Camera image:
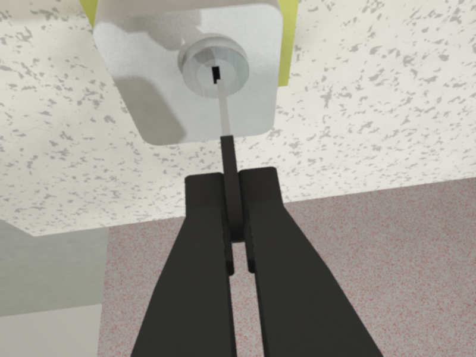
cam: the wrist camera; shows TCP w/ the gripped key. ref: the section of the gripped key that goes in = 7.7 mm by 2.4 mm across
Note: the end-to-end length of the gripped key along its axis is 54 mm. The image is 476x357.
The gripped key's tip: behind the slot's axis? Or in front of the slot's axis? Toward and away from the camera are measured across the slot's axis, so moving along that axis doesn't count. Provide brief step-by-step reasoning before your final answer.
Tip at (220, 81), slot at (216, 75)
Gap along the axis ≈ 7.0 mm
Pushed straight in, it lands at (219, 67)
Its miss has a component of 7.6 px toward the viewer
Scale that way ≈ 2.27 px/mm
Offset = 7.6 / 2.27 = 3.3 mm
So: In front

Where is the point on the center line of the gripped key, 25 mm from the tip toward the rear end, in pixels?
(227, 142)

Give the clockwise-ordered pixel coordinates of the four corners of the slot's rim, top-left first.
(211, 66), (219, 65), (221, 83), (213, 84)

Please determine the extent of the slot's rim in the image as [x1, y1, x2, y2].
[211, 65, 221, 84]

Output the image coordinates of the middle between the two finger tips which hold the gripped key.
(231, 182)

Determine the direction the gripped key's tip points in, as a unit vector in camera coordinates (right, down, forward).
[-0.11, -0.87, 0.49]

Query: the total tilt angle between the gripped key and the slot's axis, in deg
0
